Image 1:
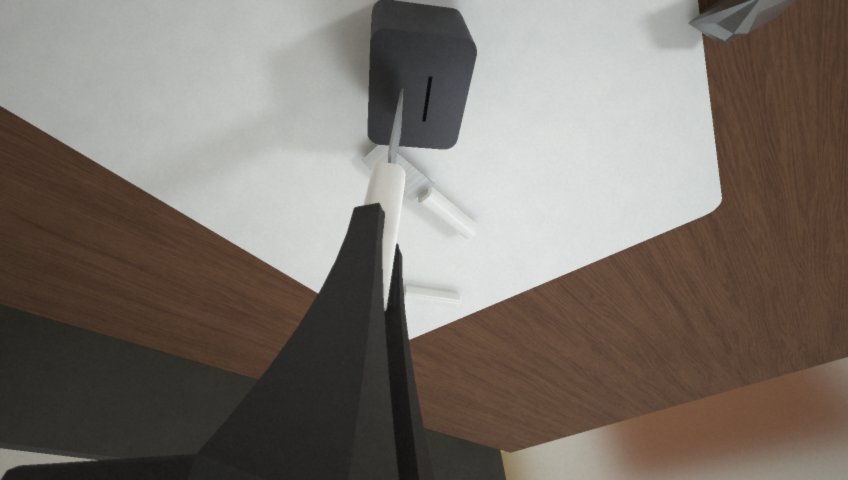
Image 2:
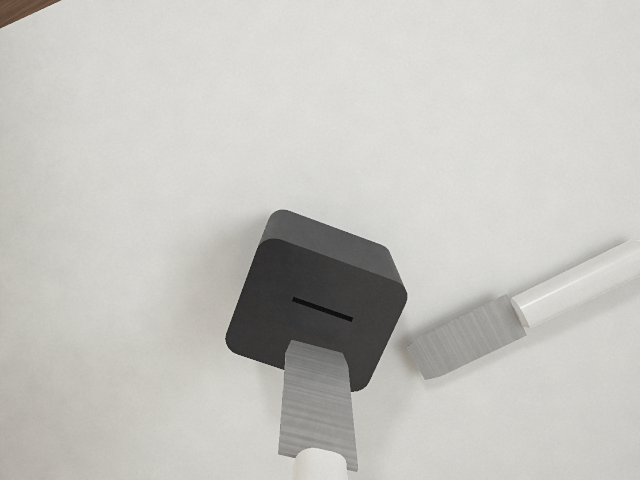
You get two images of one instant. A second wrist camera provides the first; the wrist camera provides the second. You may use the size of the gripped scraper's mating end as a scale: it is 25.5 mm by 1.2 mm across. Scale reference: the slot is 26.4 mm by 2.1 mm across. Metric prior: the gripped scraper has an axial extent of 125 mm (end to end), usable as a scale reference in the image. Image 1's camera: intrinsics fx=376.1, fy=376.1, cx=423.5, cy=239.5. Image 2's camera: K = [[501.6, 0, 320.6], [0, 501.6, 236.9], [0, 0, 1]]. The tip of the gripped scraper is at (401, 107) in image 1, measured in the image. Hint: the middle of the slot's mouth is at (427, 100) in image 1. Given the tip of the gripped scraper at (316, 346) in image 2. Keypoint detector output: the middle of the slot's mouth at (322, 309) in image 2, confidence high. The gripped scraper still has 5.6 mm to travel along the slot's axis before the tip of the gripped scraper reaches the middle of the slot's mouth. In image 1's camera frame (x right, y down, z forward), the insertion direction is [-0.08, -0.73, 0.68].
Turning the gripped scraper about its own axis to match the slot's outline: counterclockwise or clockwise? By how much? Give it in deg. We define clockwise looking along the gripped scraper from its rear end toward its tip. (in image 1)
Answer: 3 degrees clockwise
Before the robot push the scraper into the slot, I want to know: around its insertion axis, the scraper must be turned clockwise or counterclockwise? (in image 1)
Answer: Clockwise
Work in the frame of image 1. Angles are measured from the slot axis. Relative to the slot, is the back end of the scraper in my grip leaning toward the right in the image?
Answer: No
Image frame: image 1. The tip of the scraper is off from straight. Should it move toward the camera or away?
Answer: away
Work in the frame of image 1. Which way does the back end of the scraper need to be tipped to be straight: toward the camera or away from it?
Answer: The back end needs to be tipped toward the camera.
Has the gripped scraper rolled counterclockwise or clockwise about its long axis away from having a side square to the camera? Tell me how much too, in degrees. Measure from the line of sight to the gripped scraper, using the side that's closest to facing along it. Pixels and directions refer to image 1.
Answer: 7 degrees counterclockwise
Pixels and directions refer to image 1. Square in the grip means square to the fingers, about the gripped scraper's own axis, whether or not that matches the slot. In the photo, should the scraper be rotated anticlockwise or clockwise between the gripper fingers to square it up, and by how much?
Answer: It should be rotated 18° anticlockwise between the fingers.
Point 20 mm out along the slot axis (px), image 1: (430, 118)
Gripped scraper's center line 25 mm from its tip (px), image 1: (396, 133)
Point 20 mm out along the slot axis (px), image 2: (323, 332)
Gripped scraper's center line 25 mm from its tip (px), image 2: (317, 389)
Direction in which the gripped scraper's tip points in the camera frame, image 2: [-0.02, -0.42, 0.91]
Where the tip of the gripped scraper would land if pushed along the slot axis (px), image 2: (317, 340)
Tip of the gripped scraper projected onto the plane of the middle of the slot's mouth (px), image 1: (401, 102)
